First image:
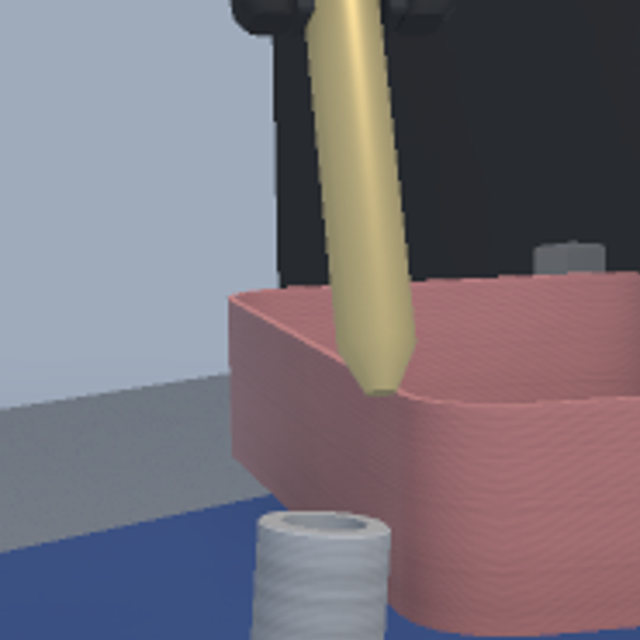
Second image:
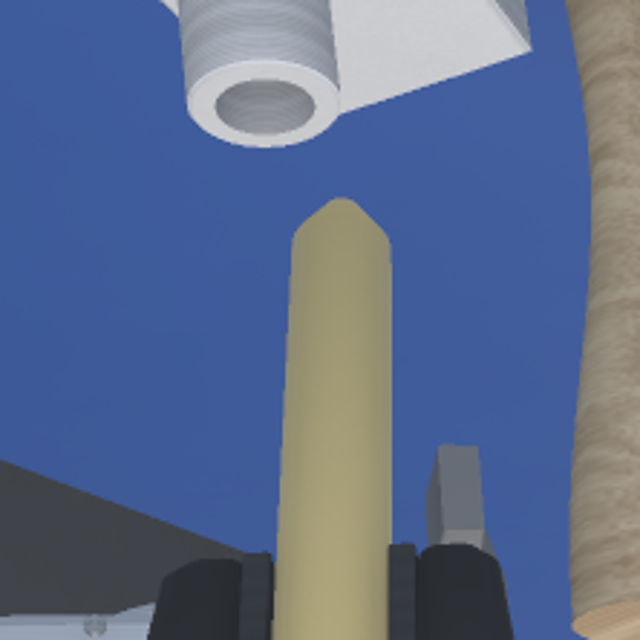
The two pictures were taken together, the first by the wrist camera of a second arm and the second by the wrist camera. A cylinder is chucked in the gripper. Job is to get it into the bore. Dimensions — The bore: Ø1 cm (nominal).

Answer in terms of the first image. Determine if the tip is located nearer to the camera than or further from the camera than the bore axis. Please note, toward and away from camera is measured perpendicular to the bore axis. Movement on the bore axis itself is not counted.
further
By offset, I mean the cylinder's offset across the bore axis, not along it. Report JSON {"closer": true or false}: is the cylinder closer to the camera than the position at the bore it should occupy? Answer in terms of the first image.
{"closer": false}
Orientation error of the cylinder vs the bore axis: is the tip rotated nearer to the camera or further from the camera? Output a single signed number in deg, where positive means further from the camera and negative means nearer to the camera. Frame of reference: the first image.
-20
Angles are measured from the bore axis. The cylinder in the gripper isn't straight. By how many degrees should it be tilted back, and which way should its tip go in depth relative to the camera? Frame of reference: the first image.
20°, tip away from the camera
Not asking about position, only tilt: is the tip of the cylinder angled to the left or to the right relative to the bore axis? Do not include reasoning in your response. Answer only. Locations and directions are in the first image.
right
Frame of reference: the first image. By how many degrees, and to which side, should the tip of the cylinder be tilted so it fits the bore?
9° to the left
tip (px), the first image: (381, 392)
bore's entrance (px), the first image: (324, 522)
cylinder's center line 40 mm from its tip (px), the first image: (348, 77)
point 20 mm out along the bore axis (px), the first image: (335, 348)
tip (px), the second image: (342, 213)
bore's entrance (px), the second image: (265, 107)
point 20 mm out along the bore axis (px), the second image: (283, 282)
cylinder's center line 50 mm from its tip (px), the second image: (333, 599)
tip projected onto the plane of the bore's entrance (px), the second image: (327, 84)
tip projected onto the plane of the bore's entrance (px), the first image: (373, 518)
